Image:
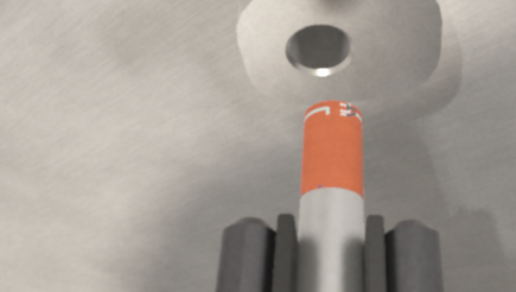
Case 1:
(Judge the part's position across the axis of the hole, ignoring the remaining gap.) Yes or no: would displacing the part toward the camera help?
No
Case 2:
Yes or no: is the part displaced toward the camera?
Yes
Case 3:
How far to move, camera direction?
0.8 mm away from the camera.
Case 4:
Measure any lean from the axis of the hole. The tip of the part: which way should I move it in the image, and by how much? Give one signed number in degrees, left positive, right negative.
3°
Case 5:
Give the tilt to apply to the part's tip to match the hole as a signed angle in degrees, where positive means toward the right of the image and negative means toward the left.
-3°
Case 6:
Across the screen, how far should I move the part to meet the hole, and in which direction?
2.1 mm to the left
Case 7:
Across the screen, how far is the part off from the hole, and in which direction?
2.1 mm to the right
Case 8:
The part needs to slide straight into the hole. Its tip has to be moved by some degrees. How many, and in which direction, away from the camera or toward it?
6 degrees, away from the camera.
